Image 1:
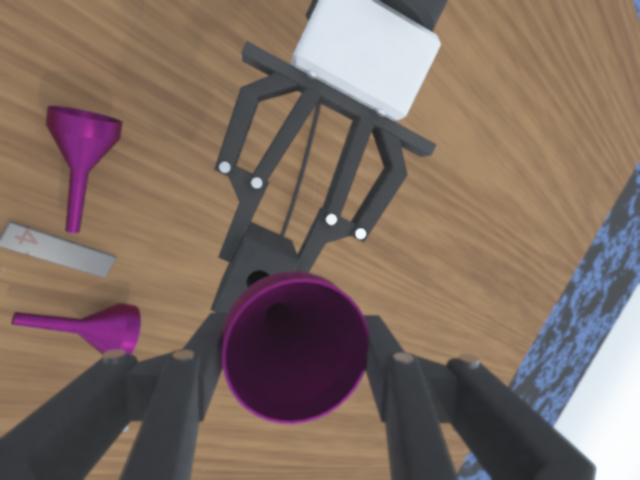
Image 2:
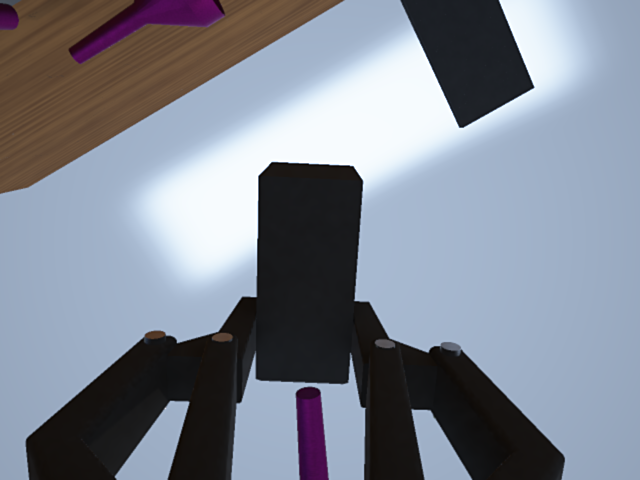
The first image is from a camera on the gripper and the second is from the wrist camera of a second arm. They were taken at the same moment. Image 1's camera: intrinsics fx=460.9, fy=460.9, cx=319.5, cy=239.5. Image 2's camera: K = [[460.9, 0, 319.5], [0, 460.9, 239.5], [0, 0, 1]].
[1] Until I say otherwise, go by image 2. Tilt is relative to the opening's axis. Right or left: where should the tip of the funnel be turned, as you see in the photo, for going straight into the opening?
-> right

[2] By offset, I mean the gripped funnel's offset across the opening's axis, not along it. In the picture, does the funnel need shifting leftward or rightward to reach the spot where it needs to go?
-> It needs shifting leftward.

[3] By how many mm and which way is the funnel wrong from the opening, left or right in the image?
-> 1 mm right

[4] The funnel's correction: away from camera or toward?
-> Away from the camera.

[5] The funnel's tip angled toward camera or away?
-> away
